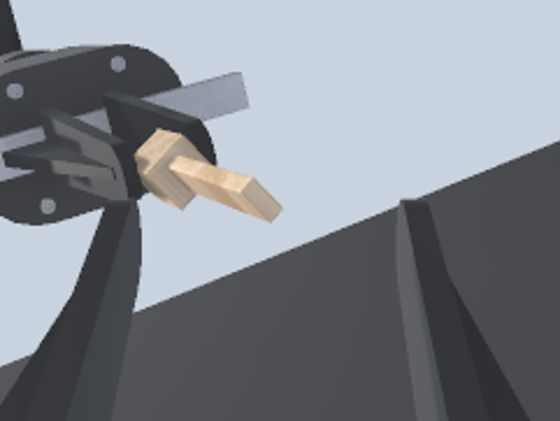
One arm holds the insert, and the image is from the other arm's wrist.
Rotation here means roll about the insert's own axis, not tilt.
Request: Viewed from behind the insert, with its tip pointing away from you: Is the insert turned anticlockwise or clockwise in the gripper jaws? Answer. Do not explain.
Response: Clockwise

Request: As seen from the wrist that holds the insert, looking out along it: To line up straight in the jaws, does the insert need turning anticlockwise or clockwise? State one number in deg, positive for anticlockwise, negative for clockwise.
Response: +30

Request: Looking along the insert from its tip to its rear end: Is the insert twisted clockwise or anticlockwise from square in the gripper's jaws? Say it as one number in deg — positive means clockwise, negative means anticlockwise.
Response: -30

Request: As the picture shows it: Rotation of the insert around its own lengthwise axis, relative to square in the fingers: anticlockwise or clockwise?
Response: Anticlockwise
